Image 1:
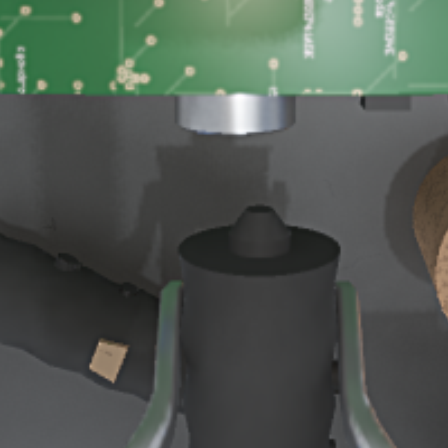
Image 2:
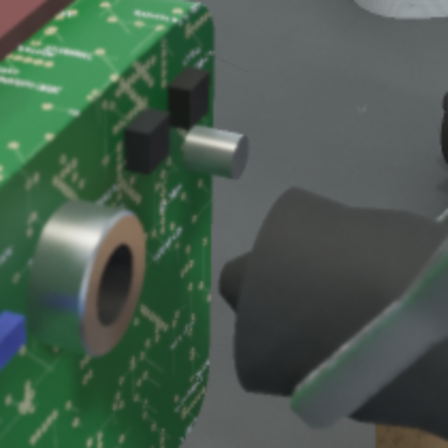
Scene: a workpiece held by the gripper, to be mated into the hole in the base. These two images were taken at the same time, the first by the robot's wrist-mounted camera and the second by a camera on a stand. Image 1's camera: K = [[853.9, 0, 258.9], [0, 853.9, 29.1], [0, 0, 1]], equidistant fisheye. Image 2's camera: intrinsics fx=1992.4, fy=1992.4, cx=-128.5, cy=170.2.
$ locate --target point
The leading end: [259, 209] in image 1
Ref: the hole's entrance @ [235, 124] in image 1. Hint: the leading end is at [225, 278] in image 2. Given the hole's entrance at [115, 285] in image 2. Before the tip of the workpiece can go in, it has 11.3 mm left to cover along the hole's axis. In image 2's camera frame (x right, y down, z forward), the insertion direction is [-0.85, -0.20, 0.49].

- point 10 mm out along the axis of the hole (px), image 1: [235, 195]
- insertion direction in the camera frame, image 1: [0.00, -1.00, -0.08]
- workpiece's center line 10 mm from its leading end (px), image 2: [315, 299]
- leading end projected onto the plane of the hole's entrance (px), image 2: [127, 254]
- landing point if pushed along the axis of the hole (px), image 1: [259, 127]
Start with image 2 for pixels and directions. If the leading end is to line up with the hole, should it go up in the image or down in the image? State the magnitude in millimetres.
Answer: down, 3.5 mm
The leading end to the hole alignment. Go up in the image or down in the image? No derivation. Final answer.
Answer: down
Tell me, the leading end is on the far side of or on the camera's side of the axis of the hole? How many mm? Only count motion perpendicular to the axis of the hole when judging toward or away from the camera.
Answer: far side, 1.5 mm
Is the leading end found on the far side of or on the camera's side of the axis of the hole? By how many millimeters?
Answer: far side, 1.5 mm
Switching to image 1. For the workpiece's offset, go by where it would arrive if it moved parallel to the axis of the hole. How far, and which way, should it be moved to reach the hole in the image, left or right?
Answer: 3.2 mm left
